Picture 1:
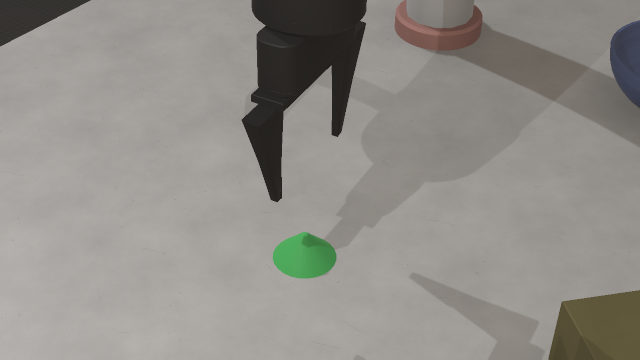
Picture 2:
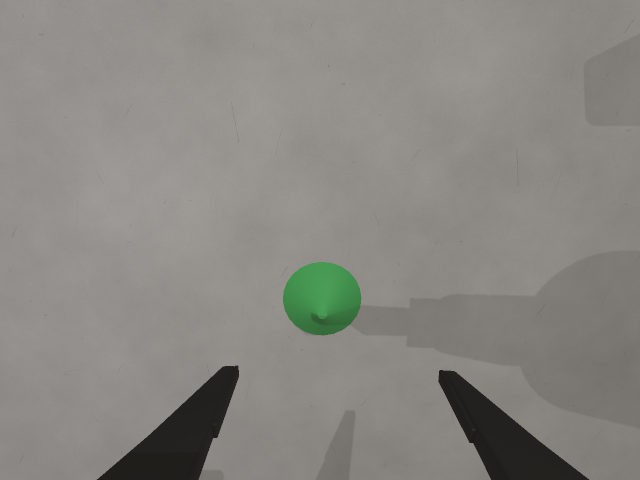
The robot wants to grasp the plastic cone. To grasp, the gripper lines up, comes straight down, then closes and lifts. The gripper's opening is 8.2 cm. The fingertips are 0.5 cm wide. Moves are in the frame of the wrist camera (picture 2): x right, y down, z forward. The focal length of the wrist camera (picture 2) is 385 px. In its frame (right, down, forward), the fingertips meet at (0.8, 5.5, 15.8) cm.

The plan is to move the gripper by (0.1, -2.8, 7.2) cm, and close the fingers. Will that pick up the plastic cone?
No
